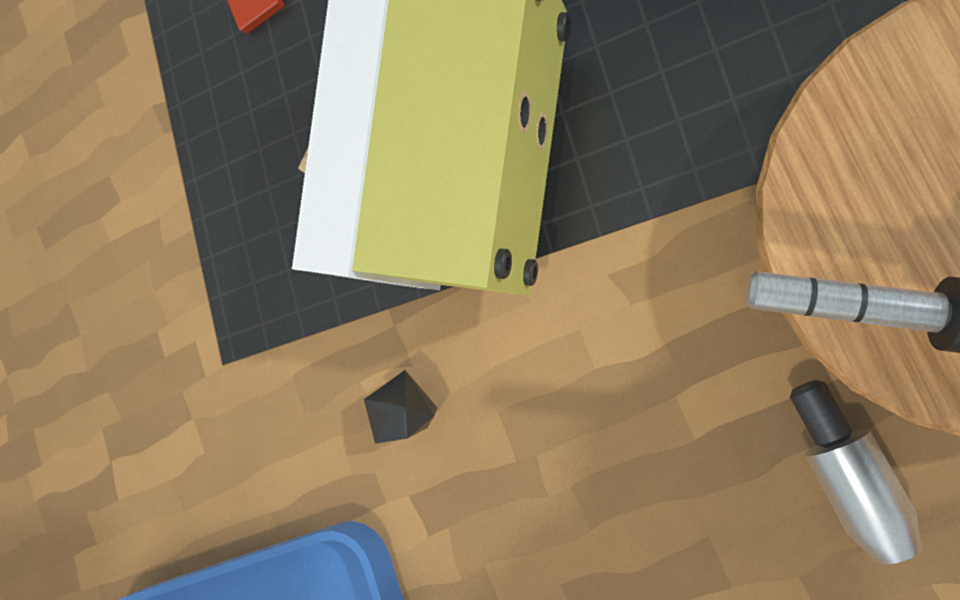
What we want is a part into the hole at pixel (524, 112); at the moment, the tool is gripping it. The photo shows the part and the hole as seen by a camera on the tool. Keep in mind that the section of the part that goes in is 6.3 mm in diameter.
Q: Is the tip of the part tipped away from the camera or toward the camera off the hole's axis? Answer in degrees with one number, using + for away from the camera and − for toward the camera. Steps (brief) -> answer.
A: If it were straight, the part would be seen about 91° from end-on
It's seen about 101° from end-on
Its rear end leans 101 - 91 = 10° away from the camera, so its tip points toward the camera
=> -10
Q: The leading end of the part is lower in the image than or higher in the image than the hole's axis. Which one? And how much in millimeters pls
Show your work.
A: Tip at (747, 289), hole at (524, 112)
Gap along the axis ≈ 48.7 mm
Pushed straight in, it lands at (478, 259)
Its miss has a component of 149.4 px down in the image
Scale that way ≈ 4.98 px/mm
Offset = 149.4 / 4.98 = 30.0 mm
=> Lower, 30.0 mm
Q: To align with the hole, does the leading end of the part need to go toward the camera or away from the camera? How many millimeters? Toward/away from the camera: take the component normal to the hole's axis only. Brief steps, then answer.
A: Tip at (747, 289), hole at (524, 112)
Gap along the axis ≈ 48.7 mm
Pushed straight in, it lands at (478, 259)
Its miss has a component of 35.9 px toward the camera
Scale that way ≈ 1.64 px/mm
Offset = 35.9 / 1.64 = 21.9 mm
=> Away, 21.9 mm
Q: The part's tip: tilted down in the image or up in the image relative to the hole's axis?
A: Up
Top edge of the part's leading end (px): (750, 276)
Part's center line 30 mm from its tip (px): (944, 313)
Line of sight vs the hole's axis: 72°
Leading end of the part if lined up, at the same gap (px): (769, 119)
